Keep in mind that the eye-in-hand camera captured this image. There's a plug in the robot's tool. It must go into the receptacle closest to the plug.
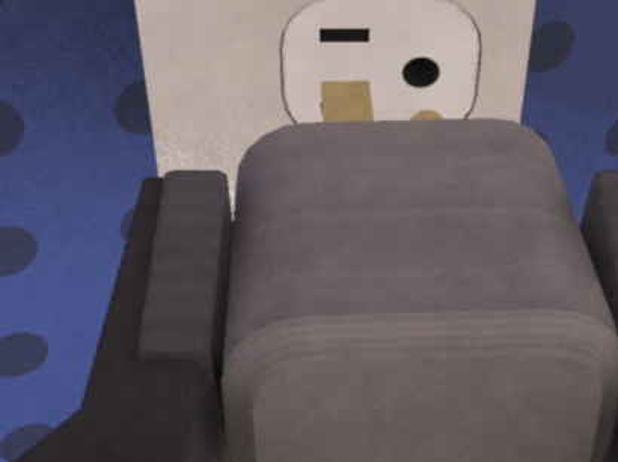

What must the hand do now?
Swing the plug's tail end 3° left and 4° away from the camera, pivoting on its tip. Then guide it straight in.
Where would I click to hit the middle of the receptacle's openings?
(380, 72)
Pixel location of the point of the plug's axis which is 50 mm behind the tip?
(422, 416)
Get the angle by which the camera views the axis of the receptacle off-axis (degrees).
35°
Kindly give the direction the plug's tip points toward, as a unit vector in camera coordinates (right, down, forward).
[-0.04, -0.54, 0.84]
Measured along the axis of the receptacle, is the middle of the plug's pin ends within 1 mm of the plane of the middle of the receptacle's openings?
no
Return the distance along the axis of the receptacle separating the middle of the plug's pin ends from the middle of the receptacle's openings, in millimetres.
11.7 mm
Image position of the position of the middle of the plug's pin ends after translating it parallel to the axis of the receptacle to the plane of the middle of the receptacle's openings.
(380, 74)
